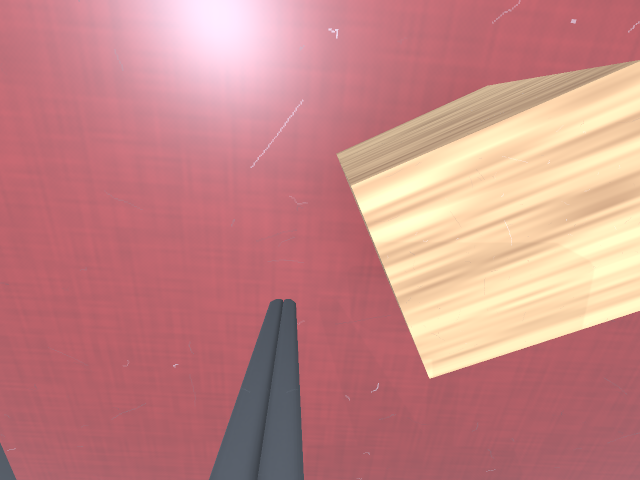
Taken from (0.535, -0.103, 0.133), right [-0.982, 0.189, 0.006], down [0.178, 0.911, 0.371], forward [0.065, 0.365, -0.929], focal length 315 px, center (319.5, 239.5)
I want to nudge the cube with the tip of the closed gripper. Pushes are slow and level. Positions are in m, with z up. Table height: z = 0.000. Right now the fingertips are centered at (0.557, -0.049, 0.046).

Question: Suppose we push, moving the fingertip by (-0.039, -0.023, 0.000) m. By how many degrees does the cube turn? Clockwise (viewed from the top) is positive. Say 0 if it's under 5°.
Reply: 12

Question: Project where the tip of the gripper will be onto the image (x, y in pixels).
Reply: (397, 217)

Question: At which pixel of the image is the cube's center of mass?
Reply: (462, 213)
